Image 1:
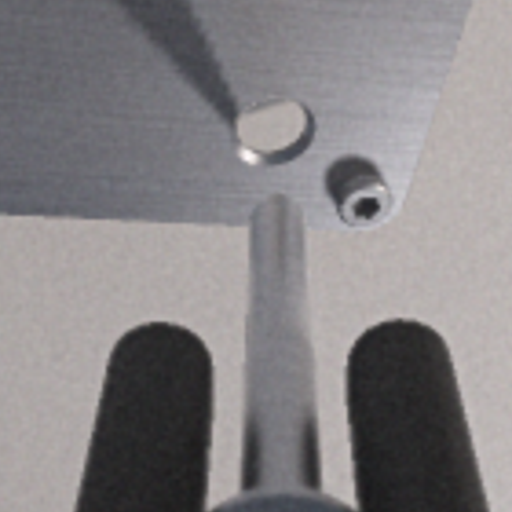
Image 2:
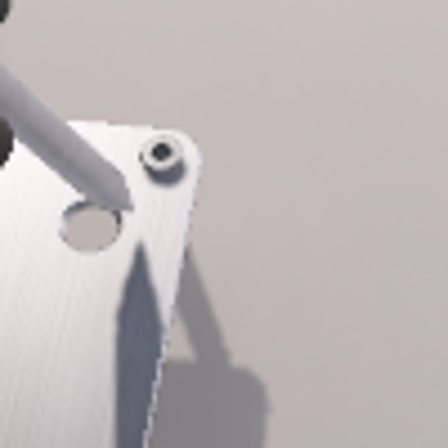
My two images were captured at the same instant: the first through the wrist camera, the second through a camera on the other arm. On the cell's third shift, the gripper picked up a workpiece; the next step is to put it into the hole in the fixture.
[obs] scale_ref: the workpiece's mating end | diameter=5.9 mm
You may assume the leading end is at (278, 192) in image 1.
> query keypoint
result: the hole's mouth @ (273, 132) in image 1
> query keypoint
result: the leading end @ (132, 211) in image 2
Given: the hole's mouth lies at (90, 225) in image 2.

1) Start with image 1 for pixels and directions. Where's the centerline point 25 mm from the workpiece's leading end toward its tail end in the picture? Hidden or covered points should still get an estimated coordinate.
(279, 287)
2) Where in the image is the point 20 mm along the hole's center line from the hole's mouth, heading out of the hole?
(308, 255)
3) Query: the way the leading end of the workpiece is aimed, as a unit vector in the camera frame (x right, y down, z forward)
[-0.01, -0.39, 0.92]
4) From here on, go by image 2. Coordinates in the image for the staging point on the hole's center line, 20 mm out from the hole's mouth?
(75, 144)
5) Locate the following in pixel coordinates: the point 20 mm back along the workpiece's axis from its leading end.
(72, 157)
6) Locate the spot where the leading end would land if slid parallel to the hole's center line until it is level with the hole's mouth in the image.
(134, 221)
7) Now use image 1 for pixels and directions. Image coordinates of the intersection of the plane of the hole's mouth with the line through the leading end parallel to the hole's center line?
(273, 176)
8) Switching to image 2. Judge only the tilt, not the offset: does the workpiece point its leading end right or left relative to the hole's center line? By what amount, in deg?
19.9° right
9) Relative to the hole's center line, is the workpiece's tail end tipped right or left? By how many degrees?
19.9° left
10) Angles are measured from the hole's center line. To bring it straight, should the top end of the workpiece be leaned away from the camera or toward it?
Lean it 7.2 degrees away from the camera.
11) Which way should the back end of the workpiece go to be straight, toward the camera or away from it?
Away from the camera, by 7.2°.
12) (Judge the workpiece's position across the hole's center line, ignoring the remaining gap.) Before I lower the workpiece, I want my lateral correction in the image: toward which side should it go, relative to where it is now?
The left.
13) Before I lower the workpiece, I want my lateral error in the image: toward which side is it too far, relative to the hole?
The right.
